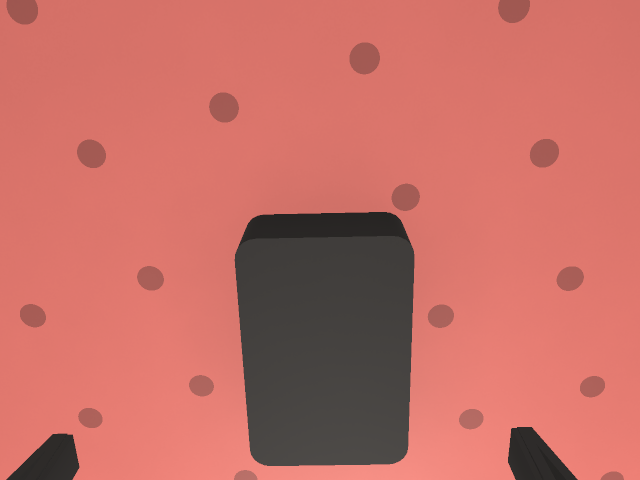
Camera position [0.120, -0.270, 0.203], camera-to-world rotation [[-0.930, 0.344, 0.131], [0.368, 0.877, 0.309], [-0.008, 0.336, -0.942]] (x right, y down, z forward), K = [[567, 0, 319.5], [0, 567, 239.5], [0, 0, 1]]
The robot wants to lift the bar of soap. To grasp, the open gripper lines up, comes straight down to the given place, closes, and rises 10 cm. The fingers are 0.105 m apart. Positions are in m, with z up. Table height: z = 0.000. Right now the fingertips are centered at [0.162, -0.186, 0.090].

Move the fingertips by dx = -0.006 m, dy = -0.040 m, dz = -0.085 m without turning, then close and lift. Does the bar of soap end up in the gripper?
No

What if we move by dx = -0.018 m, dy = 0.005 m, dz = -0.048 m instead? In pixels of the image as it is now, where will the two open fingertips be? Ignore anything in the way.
[193, 343] and [520, 337]

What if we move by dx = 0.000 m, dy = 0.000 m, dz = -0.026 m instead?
[114, 388] and [481, 383]

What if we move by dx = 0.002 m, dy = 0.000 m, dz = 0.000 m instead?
[69, 452] and [501, 446]

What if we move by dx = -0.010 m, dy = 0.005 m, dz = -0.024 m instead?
[150, 396] and [521, 391]
